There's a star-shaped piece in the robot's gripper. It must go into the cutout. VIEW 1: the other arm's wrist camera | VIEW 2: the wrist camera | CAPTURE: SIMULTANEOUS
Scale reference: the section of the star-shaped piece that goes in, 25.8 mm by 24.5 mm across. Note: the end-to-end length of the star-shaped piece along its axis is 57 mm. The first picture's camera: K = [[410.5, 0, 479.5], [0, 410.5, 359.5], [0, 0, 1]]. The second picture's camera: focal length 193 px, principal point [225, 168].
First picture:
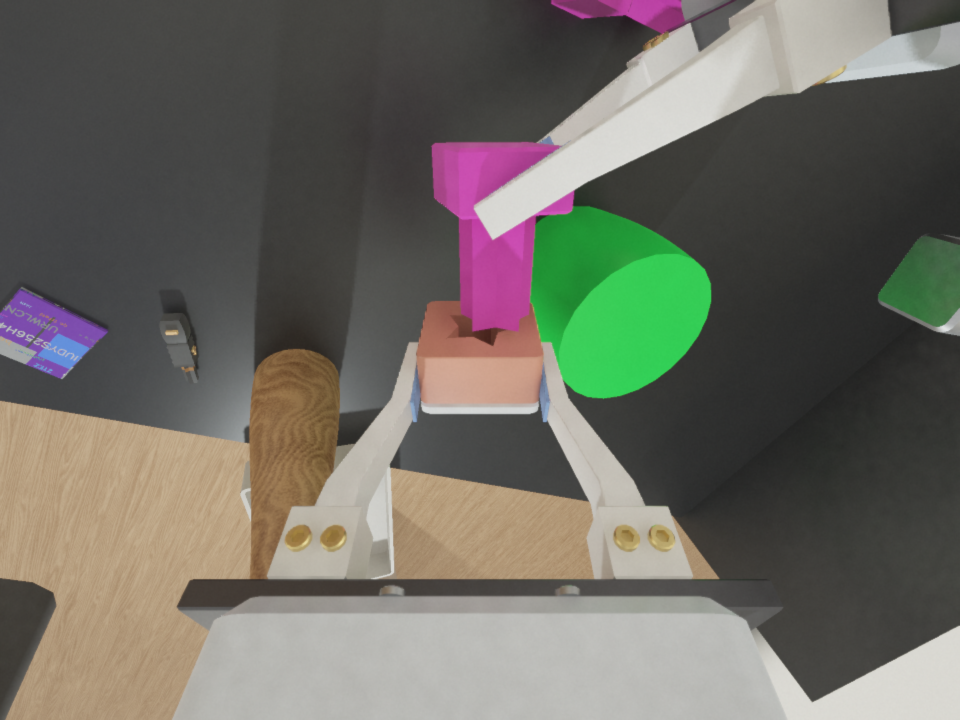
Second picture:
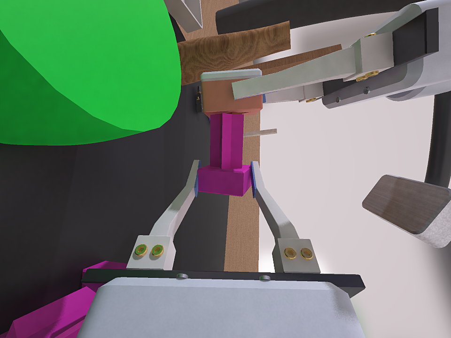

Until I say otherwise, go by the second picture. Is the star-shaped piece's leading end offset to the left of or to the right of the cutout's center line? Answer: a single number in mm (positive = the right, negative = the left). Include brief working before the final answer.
Tip at [228, 115], cutout at [232, 113]
Gap along the axis ≈ 1.3 mm
Pushed straight in, it lands at [228, 113]
Its miss has a component of 4.1 px to the left
Scale that way ≈ 1.31 px/mm
Offset = 4.1 / 1.31 = 3.1 mm
Answer: -3.1
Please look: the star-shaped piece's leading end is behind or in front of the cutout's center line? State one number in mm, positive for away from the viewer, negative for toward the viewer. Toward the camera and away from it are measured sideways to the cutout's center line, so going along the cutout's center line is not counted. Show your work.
The second picture: tip at [228, 115], cutout at [232, 113]
The first picture: tip at [495, 318], cutout at [480, 326]
Let g be the gap along the axis, d the offset away from the second picture's camera, and s the offset to the right in the second picture
s ≈ -3.1 mm
In the second picture it looks 0.7 mm out along the axis: 0.99 g + 0.11 d = 0.7
In the first picture it looks 5.6 mm across the axis (right is positive): -1.0 d + 0.02 s = 5.6
Solving: g = 1.3 mm, d = -5.7 mm
Answer: -5.7
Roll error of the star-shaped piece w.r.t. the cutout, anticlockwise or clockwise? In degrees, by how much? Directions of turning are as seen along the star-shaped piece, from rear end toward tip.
Anticlockwise, 17 deg
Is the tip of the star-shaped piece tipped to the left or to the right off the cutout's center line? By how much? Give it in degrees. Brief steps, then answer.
Tip at [228, 115]
50 mm back along its center line: [226, 180]
If it were straight, that would be at [232, 179]
The difference has a component of 5.3 px to the left
At about 1.26 px/mm, that's 5.3 / 1.26 = 4.2 mm
Its rear end leans asin(4.2 / 50) = 5° that way, so its tip points to the right
Answer: Right, 5 deg
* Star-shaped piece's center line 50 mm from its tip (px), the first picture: [498, 170]
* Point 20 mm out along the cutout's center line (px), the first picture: [480, 274]
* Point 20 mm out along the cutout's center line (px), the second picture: [233, 139]
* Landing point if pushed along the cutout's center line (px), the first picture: [494, 321]
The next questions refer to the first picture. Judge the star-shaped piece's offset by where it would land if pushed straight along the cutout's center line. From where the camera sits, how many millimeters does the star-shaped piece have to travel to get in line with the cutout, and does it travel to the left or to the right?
5.5 mm, to the left
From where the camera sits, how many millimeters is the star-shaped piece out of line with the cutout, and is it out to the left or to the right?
5.5 mm, to the right
